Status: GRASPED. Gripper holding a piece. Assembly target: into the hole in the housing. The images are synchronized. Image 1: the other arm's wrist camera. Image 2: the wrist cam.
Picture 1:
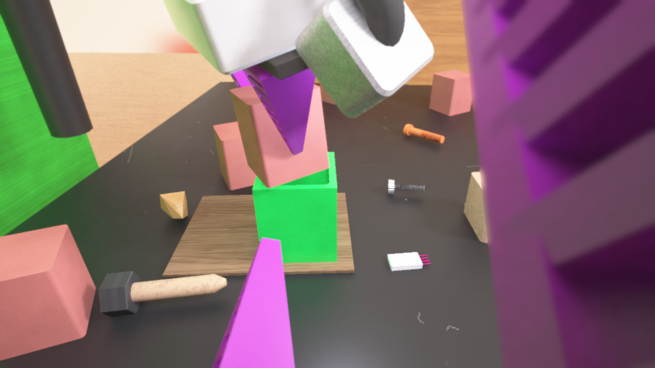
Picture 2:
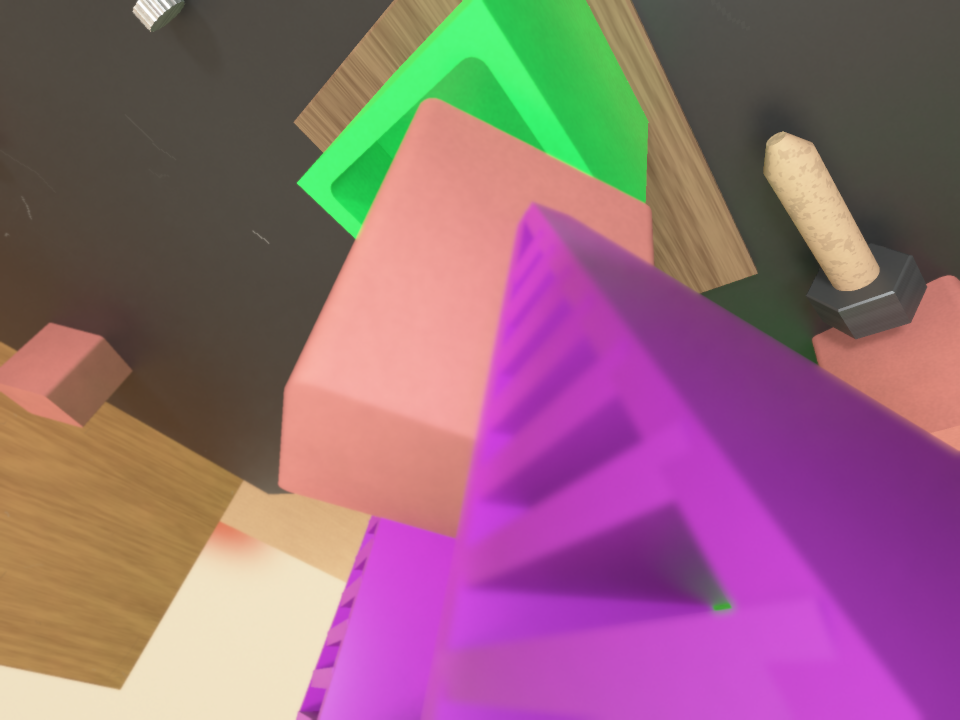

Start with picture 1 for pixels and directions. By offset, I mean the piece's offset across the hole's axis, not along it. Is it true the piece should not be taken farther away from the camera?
No
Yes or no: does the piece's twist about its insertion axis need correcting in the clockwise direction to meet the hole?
Yes
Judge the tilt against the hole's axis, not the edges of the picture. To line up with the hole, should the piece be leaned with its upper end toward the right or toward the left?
Its upper end should be leaned toward the right.
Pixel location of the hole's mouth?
(296, 169)
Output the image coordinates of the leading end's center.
(287, 165)
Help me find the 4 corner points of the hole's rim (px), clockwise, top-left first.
(268, 156), (328, 154), (329, 184), (260, 185)
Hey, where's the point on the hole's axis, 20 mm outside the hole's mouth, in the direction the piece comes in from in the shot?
(294, 138)
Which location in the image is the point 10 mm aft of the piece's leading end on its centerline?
(284, 150)
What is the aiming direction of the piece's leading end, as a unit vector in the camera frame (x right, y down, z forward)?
[0.11, 0.86, 0.49]
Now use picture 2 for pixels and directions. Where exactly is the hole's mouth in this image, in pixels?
(464, 218)
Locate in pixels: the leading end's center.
(495, 244)
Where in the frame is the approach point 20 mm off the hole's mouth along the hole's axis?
(432, 291)
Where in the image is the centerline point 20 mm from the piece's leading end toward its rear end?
(474, 333)
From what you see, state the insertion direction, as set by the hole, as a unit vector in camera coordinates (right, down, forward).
[0.24, -0.77, 0.59]
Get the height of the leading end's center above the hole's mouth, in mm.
5.1
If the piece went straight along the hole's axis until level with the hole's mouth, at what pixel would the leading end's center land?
(500, 227)
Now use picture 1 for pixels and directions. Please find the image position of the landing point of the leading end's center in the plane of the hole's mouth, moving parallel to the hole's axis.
(287, 173)
